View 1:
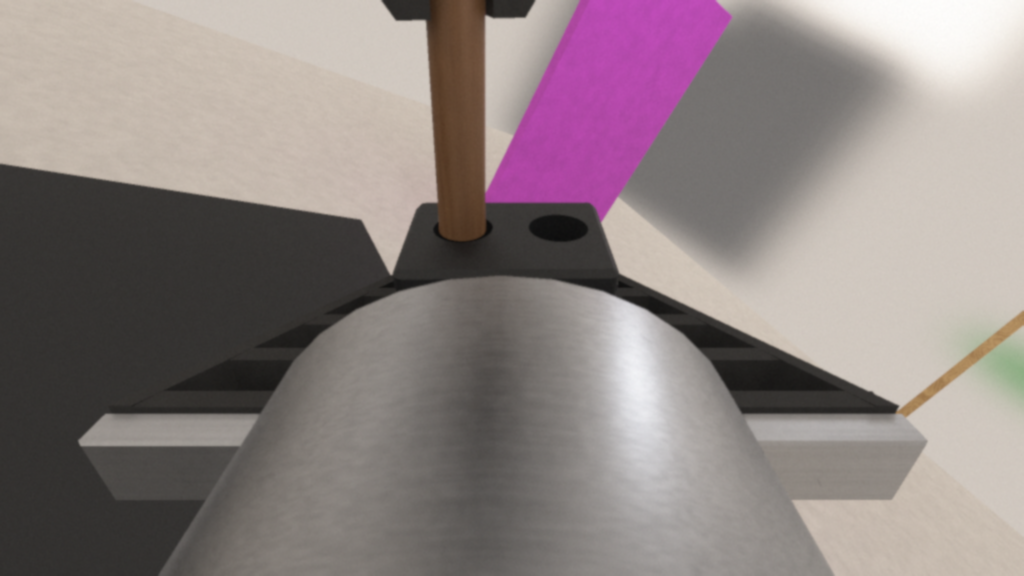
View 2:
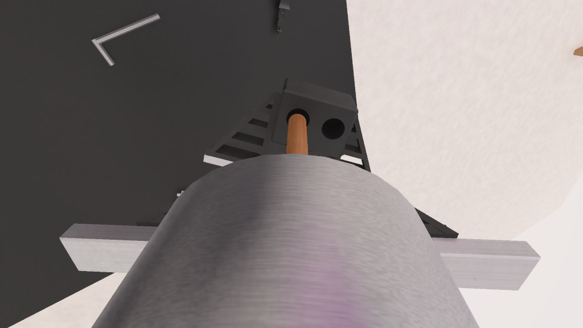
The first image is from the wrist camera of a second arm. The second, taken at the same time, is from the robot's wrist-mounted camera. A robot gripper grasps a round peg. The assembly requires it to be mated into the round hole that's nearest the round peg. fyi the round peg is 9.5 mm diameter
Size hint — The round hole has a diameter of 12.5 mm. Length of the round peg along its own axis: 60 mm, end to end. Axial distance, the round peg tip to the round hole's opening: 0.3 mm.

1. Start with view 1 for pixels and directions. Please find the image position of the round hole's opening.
(463, 227)

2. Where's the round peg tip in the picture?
(462, 229)

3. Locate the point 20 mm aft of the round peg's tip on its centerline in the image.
(459, 132)

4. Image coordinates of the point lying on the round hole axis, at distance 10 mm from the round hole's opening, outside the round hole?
(460, 182)

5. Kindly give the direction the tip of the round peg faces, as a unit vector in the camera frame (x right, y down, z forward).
[-0.03, 0.81, 0.58]

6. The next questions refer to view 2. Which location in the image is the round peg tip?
(297, 122)

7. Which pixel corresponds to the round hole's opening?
(298, 119)

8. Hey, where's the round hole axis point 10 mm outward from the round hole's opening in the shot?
(297, 126)

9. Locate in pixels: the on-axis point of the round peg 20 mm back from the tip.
(297, 138)

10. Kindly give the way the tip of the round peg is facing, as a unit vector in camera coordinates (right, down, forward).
[0.02, -0.53, 0.84]

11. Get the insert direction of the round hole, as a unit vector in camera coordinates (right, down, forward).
[0.04, -0.51, 0.86]

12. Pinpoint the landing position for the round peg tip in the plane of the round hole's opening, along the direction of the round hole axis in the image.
(297, 121)

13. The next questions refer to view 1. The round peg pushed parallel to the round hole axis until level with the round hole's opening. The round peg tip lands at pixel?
(462, 230)

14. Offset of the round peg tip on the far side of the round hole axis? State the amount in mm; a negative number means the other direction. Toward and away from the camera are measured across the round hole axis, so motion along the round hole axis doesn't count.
-1.3

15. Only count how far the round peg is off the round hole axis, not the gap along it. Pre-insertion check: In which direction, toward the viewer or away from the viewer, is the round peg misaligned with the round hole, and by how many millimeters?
Toward the viewer, 1.3 mm

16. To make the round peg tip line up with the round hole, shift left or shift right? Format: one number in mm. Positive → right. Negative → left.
+0.2

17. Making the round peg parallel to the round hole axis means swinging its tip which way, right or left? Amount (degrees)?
2 degrees right

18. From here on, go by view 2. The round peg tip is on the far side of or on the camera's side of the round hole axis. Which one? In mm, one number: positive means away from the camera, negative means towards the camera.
+1.3

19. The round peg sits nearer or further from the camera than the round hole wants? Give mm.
Further, 1.3 mm.
